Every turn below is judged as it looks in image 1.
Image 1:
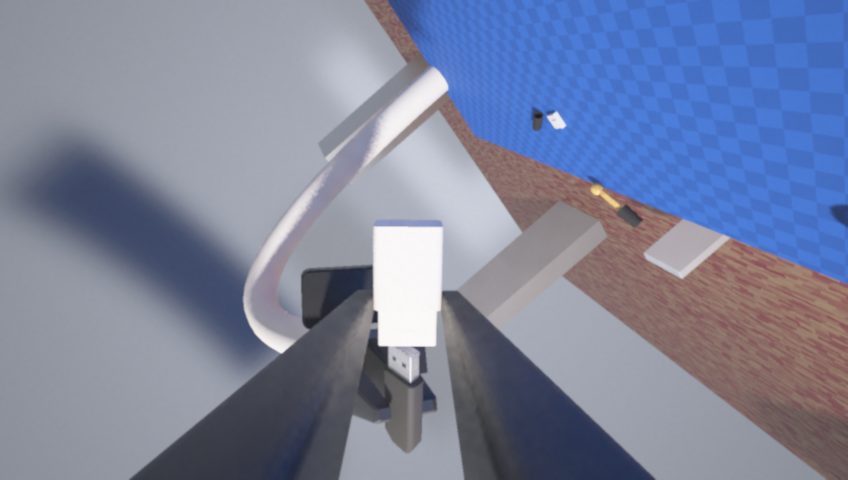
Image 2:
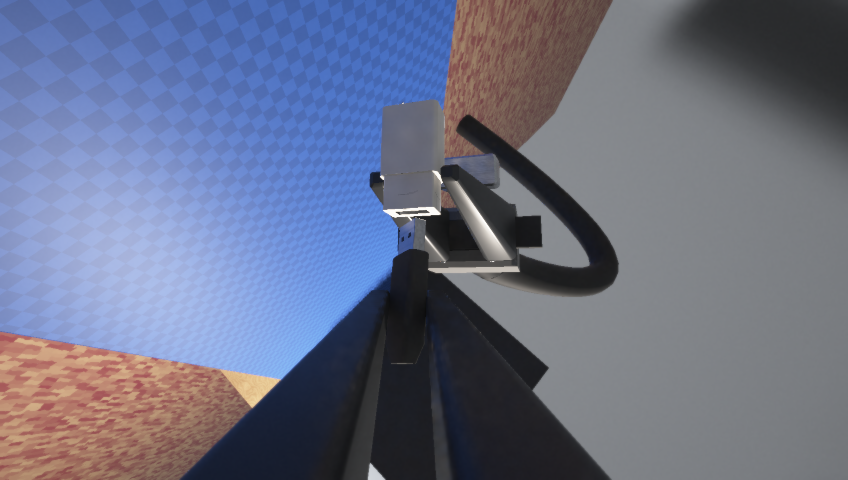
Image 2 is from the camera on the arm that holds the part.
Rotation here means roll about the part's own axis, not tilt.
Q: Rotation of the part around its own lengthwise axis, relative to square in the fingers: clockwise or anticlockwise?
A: Anticlockwise
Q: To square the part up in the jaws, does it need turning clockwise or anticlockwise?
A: Clockwise
